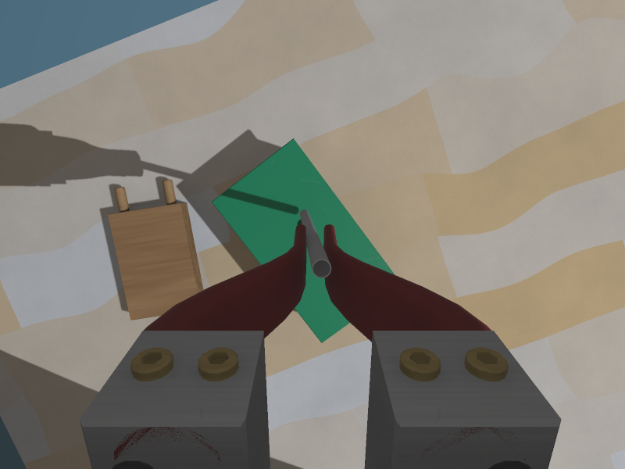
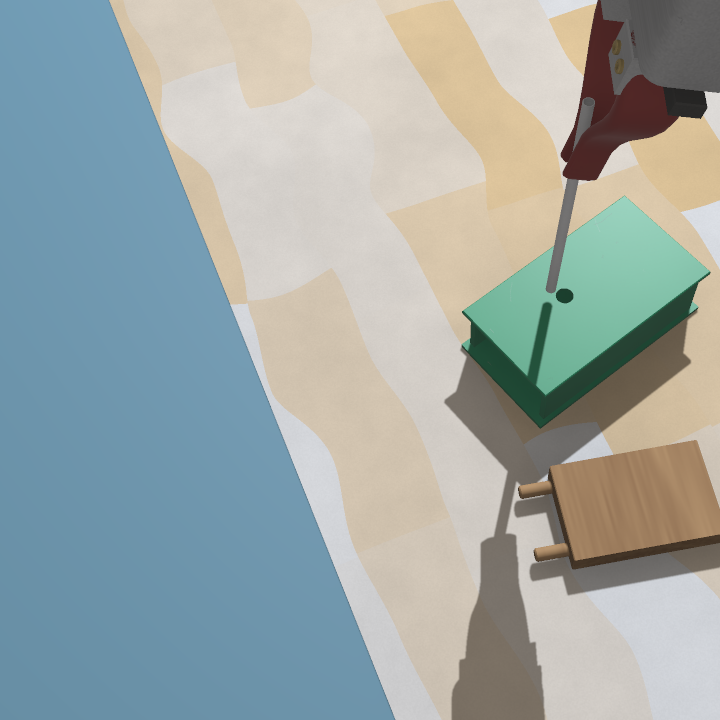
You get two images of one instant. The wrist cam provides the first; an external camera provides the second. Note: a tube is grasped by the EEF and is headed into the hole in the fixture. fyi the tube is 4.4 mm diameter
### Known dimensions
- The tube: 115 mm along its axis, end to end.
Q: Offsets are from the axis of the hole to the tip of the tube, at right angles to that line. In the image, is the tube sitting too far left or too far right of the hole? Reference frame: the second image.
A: Left
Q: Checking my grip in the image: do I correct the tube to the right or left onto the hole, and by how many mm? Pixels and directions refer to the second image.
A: Right, 6.4 mm
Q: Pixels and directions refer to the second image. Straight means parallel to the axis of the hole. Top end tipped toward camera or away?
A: away
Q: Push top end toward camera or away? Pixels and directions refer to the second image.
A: toward
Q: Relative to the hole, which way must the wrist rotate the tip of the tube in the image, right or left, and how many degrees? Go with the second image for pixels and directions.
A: Right, 2 degrees
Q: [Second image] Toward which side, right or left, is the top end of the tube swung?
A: right
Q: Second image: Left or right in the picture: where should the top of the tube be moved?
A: Left
